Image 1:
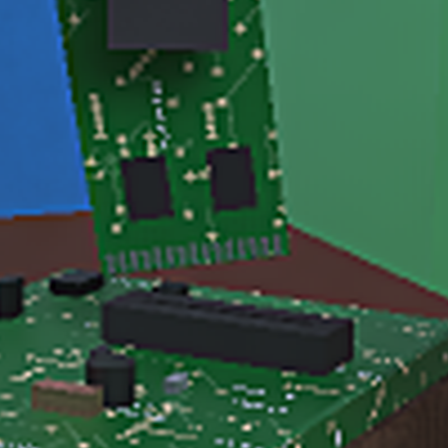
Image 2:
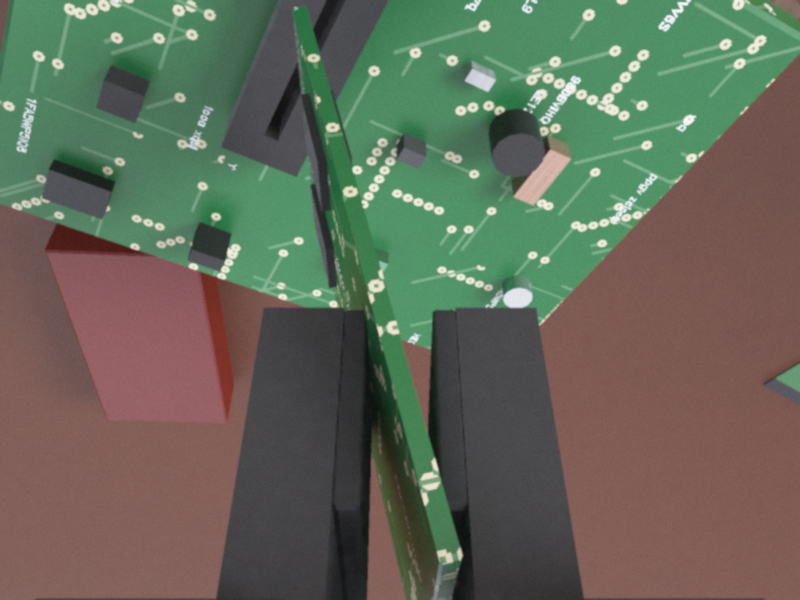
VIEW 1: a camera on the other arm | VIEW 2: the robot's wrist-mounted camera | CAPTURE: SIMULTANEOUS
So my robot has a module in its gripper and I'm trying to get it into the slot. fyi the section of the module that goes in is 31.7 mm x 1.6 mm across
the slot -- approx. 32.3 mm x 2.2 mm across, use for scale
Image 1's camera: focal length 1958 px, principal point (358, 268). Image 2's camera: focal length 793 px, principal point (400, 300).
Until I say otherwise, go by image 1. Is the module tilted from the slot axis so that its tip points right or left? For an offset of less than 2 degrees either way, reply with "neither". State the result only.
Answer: right
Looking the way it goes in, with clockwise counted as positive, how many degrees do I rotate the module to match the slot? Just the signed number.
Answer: +27
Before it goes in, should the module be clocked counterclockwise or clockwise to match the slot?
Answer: clockwise
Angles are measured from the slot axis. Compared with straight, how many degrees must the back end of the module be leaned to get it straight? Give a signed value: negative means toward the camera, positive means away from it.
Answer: +13°
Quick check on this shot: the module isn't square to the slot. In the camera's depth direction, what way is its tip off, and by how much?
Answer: Away from the camera, 13°
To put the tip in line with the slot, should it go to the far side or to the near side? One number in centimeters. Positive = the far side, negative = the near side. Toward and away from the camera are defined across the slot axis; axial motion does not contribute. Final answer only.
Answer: -0.04
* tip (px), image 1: (196, 263)
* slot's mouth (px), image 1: (226, 311)
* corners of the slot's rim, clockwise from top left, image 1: (140, 301), (146, 298), (315, 322), (310, 325)
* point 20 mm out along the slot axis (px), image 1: (227, 195)
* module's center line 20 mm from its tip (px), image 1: (180, 155)
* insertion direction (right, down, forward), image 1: [-0.03, 0.97, 0.23]
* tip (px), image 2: (309, 114)
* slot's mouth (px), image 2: (314, 46)
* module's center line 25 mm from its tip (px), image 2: (346, 261)
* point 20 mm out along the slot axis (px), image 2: (300, 133)
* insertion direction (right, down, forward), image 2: [0.00, -0.72, 0.69]
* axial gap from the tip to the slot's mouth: 0.82 cm
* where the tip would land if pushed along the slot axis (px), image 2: (314, 81)
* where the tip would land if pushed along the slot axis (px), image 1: (196, 310)
